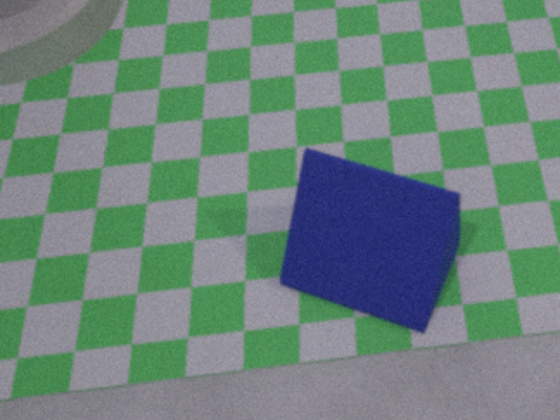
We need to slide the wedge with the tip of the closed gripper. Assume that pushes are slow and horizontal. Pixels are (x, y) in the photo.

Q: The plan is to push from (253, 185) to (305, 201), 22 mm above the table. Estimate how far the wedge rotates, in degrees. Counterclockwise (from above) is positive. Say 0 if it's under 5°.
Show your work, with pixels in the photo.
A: In the photo, it goes mostly right.
The center of mass is at (373, 236). Projected to the push's height, it's at (370, 222).
The push's line passes through the center of mass.
Pushing right, through the center of mass, slides it with almost no turn.
Answer: 0
